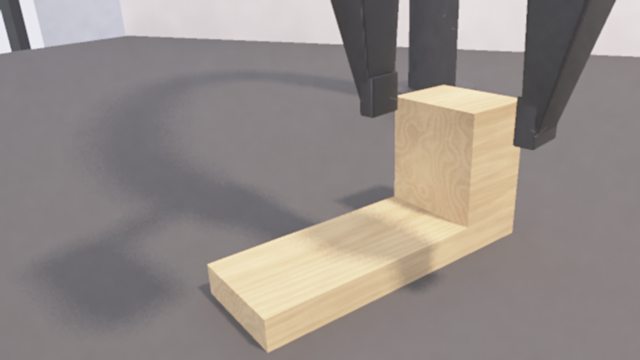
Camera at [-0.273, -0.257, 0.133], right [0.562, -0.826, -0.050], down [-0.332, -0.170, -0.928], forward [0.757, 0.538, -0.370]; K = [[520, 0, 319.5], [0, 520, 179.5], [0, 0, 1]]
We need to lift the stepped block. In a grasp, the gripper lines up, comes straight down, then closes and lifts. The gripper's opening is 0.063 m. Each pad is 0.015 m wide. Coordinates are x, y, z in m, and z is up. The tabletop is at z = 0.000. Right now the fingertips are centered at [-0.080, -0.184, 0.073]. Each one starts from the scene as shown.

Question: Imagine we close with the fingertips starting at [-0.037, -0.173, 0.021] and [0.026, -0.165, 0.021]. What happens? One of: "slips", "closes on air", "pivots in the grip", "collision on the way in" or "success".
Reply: collision on the way in

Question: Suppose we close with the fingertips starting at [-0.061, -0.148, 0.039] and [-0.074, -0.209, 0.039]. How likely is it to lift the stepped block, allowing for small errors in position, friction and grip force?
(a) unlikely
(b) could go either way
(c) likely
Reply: a

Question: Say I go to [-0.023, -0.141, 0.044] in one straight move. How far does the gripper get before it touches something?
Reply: About 0.050 m

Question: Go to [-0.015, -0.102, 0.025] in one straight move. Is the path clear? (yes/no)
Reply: no

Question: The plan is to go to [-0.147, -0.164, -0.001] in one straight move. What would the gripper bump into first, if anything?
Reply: The stepped block
